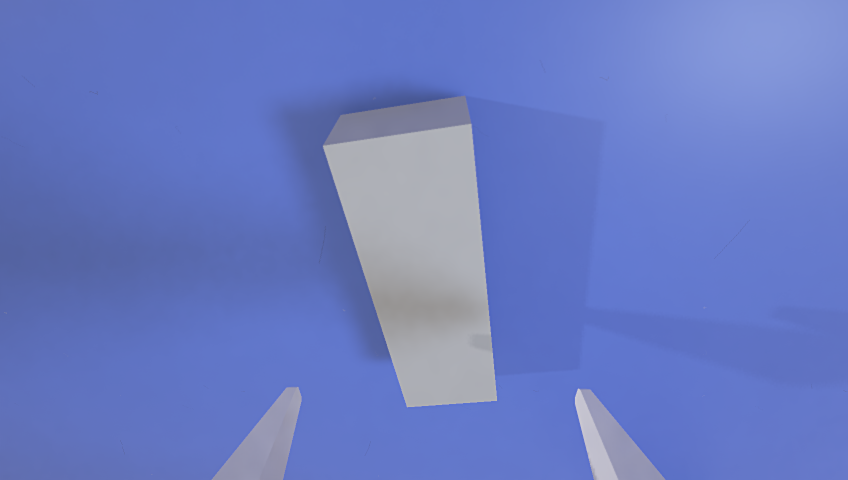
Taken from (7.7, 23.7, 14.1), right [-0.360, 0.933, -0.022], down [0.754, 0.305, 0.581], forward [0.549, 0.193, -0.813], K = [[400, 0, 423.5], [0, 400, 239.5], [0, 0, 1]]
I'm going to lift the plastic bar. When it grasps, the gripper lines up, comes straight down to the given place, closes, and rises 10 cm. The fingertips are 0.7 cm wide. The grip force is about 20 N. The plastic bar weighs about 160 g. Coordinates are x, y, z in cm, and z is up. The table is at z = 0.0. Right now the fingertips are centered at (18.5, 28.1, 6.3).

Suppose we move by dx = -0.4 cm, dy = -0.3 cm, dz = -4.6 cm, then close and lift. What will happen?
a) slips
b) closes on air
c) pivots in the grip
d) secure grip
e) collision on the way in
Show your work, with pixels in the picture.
Open fingertips: (324, 286) and (543, 286)
Their height above the table: 1.7 cm
Way in: clear.
The fingers overlap it by 1.1 cm from their tips.
Width at the pads: 4.5 cm
Once gripped, the pads press on it about 10° from head-on.
Weight: about 160 g
Center of mass: (430, 279), 0.2 cm horizontally from the middle of where it's gripped
The pads can hold that.
Answer: d
